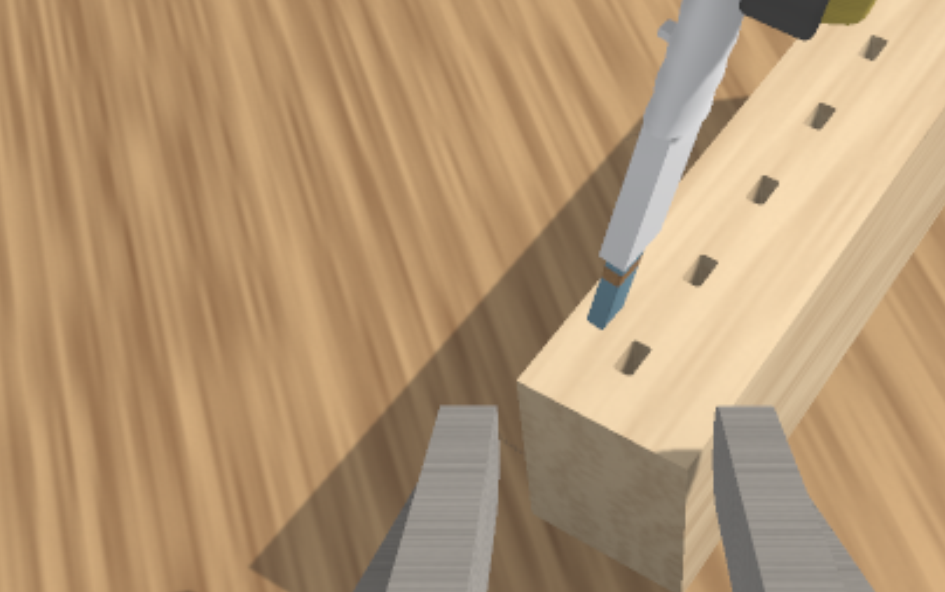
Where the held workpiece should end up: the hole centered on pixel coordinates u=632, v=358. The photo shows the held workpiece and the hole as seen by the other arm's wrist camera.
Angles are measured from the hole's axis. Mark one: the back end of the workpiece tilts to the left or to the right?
right
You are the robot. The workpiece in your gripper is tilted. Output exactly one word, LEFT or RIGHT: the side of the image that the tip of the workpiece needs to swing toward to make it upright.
RIGHT
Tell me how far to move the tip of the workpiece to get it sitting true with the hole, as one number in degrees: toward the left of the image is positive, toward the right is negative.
-14°
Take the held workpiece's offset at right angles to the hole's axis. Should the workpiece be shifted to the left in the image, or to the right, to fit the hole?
It should be shifted to the right.
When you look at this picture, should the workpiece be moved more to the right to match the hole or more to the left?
right
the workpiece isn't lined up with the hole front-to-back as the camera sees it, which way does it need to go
back, away from the camera
